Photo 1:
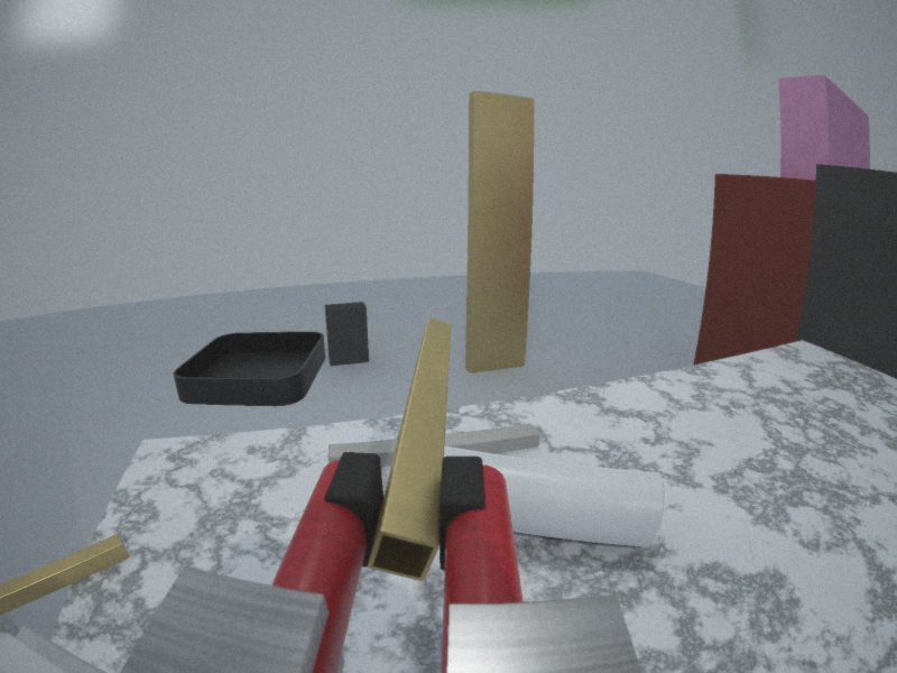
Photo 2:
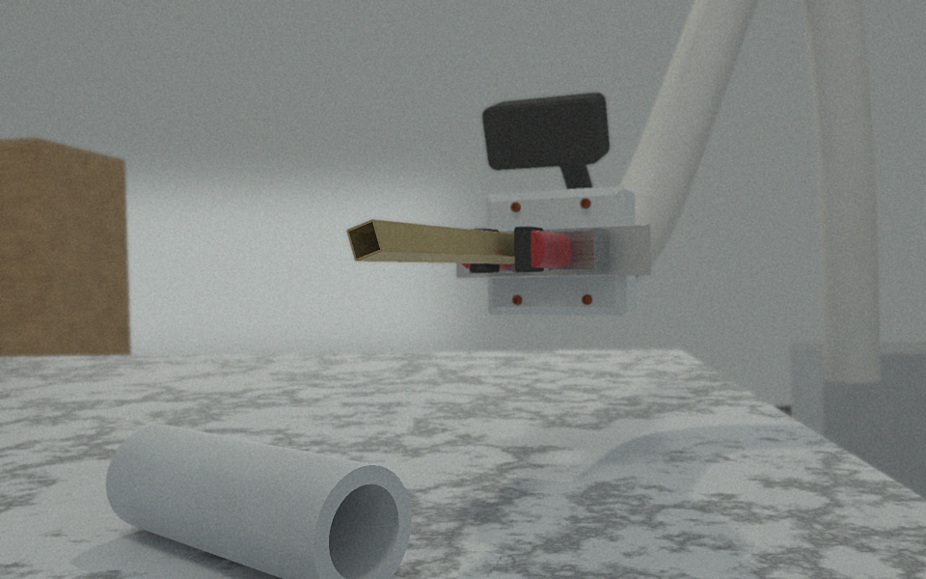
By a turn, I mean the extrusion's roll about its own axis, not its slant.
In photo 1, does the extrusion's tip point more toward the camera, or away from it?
away
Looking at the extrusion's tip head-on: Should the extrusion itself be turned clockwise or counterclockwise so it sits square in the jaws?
clockwise
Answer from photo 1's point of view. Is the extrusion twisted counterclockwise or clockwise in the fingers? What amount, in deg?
16.9° clockwise
